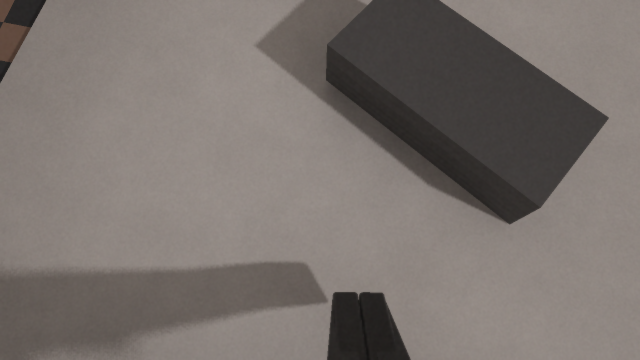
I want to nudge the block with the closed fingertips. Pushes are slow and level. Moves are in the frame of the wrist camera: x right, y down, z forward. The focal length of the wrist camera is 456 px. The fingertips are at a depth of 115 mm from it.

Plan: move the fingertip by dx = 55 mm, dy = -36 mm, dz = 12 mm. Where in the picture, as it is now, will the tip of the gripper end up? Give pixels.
[550, 168]

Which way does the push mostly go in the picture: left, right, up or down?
right

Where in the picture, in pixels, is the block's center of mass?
[454, 97]

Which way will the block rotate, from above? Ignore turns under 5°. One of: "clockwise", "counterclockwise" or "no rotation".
counterclockwise
